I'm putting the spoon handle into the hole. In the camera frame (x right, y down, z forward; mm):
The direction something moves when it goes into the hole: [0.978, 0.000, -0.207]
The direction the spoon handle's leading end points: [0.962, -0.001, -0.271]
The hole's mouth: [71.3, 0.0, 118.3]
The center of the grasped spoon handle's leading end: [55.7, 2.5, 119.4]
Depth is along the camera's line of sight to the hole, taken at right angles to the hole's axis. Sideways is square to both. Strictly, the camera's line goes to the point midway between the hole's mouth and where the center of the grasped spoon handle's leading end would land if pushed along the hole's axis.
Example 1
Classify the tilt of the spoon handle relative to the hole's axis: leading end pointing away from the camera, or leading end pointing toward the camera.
toward
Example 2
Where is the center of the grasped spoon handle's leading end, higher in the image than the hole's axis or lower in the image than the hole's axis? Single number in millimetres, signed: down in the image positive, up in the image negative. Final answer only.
2
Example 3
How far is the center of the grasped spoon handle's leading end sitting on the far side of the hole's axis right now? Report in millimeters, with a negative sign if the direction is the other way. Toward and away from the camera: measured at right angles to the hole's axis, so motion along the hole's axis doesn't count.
-2
